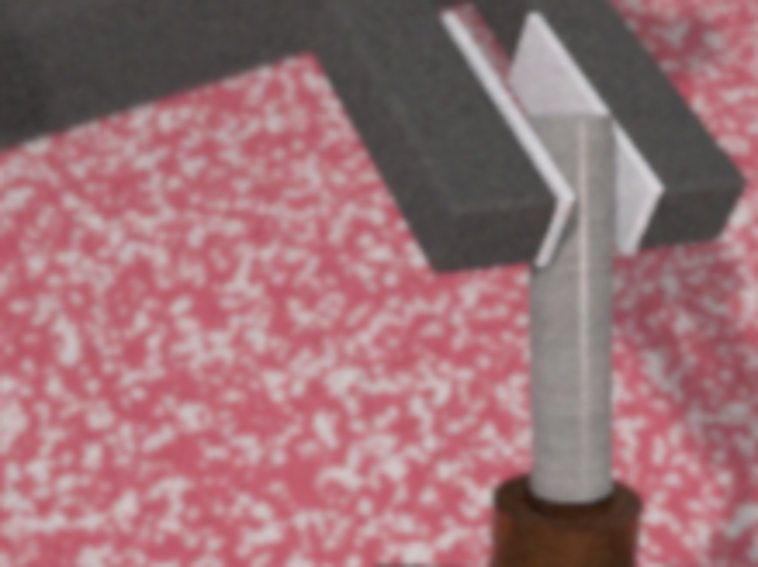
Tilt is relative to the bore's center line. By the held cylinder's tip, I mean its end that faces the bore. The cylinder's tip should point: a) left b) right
a

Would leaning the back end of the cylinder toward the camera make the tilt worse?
No

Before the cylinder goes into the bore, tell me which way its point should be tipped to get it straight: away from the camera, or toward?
Away
